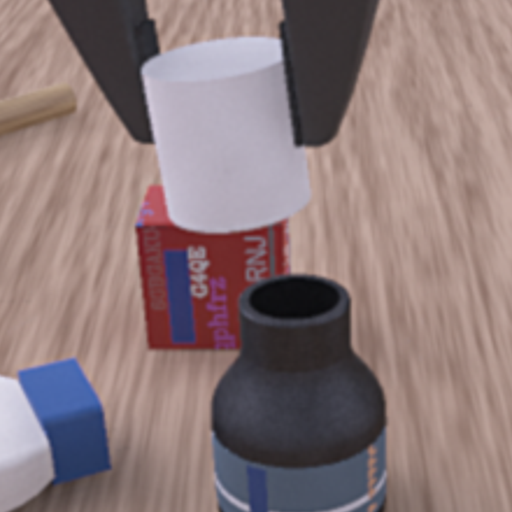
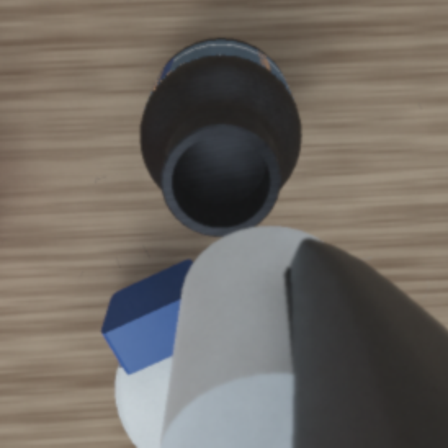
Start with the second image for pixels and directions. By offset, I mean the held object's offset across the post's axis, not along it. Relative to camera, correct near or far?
Near

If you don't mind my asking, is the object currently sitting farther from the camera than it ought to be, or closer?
farther

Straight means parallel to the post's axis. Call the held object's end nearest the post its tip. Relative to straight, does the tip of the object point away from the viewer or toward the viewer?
toward

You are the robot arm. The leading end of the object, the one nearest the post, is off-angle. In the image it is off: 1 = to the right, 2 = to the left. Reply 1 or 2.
1

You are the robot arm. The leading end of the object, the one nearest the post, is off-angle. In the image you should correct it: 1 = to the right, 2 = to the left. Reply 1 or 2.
2

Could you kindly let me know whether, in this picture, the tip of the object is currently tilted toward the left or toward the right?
The tip is tilted toward the right.

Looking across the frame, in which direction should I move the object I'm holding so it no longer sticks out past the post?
To the left.
